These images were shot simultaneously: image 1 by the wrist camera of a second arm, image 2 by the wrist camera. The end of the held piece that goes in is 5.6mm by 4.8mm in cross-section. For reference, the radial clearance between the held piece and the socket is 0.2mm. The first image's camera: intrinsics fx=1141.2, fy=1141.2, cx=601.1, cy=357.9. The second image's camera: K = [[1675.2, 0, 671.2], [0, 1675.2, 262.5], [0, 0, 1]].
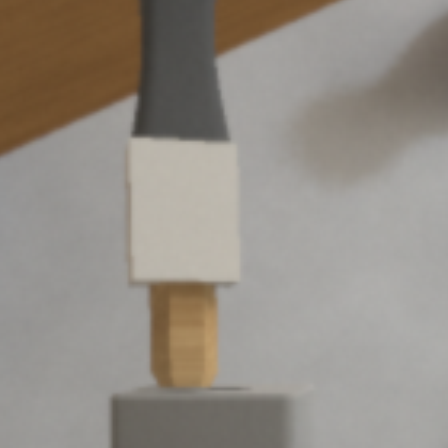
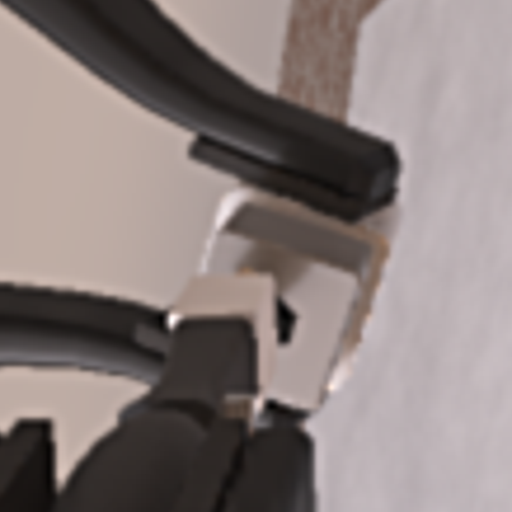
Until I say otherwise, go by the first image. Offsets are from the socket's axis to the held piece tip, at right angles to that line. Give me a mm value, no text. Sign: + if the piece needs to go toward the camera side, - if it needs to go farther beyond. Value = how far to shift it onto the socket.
-1.9
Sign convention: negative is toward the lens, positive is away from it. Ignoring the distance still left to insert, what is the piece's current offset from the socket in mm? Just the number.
-1.9
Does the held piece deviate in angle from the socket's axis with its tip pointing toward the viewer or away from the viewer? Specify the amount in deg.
toward, 3.2°
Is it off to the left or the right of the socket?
left
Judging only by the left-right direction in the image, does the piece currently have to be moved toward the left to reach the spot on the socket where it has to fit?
No
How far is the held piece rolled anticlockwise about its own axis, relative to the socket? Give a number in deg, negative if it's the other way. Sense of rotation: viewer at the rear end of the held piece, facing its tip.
19.1
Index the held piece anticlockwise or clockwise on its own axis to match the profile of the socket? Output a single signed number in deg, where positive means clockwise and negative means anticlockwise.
19.1
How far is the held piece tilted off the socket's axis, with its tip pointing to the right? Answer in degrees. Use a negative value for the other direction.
1.0
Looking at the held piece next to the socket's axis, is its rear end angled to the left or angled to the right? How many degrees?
left, 1.0°
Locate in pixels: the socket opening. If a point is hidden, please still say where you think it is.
[220, 388]
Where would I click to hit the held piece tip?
[185, 387]
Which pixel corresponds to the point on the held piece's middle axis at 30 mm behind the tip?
[177, 46]
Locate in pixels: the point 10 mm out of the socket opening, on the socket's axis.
[219, 277]
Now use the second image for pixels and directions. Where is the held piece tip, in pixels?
[249, 291]
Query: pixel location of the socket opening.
[268, 321]
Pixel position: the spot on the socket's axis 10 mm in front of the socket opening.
[247, 356]
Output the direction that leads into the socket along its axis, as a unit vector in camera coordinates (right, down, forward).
[-0.05, -0.28, 0.96]
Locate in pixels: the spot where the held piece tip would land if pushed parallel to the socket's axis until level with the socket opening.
[250, 290]
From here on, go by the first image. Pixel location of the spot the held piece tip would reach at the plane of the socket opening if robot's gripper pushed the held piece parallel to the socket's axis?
[185, 390]
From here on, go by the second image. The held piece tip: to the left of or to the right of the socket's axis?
left
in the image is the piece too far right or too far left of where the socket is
too far left
